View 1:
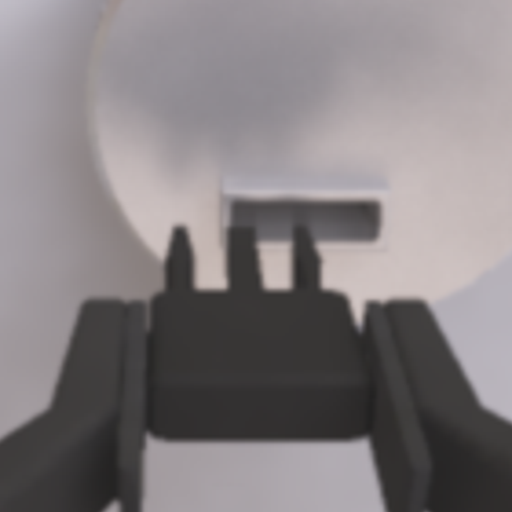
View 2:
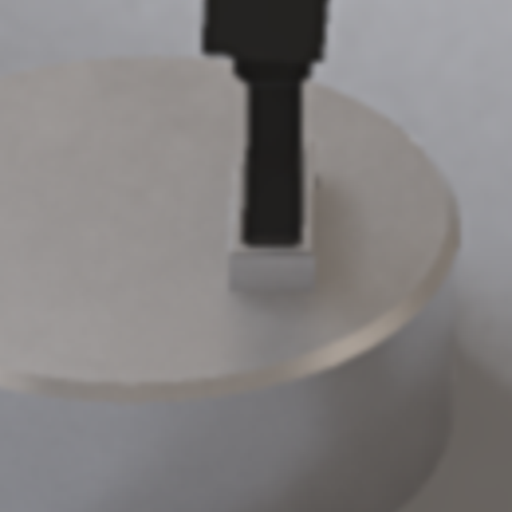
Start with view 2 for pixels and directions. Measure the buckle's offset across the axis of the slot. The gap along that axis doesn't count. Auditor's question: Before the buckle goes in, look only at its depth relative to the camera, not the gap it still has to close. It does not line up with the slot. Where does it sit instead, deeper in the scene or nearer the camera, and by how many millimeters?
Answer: Nearer the camera, 11 mm
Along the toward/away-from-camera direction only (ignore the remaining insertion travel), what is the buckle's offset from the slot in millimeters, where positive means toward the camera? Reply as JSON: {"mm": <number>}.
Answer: {"mm": 11}
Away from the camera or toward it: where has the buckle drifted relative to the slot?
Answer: Toward it
